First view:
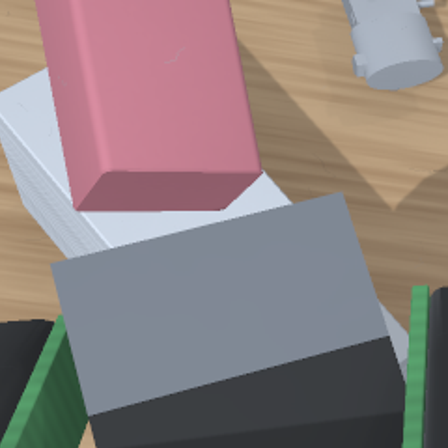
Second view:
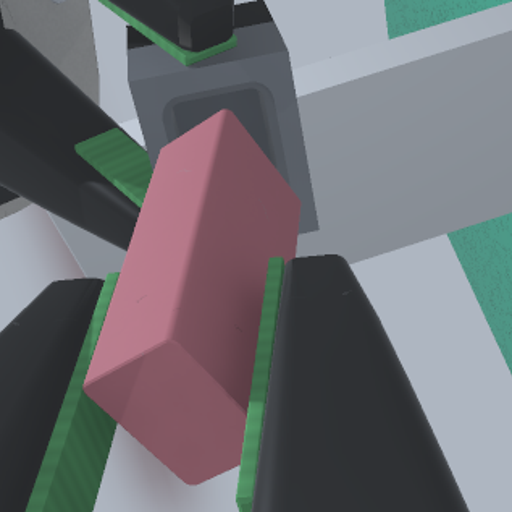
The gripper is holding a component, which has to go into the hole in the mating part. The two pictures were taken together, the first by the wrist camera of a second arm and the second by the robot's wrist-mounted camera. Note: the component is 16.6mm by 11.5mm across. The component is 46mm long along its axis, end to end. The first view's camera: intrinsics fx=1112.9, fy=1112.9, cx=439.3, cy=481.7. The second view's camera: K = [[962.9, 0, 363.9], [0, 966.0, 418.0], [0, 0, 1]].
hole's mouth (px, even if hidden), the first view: (214, 281)
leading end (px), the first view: (168, 192)
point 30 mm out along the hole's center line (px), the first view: (141, 32)
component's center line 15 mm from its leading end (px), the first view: (141, 48)
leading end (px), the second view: (232, 178)
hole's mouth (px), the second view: (230, 160)
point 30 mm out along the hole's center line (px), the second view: (253, 257)
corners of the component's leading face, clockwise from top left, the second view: (156, 150), (227, 105), (304, 204), (235, 243)
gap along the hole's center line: 10.6 mm
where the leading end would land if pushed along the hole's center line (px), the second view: (225, 148)
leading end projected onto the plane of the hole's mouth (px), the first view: (195, 284)
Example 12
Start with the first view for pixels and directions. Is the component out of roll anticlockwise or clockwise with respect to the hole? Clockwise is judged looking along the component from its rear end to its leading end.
anticlockwise
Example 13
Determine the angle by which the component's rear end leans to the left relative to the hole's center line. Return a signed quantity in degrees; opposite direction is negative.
-5
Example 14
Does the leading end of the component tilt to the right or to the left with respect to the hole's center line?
left
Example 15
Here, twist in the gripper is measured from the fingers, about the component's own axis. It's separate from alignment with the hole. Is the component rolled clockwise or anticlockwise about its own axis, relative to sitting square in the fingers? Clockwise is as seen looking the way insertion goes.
anticlockwise
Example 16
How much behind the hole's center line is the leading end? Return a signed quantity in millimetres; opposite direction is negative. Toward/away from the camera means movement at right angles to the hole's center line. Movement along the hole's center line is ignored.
-0.3
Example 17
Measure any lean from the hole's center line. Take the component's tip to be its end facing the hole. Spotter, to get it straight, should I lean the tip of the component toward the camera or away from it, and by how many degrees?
Toward the camera, 13°
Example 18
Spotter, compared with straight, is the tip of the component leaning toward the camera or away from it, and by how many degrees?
Away from the camera, 13°
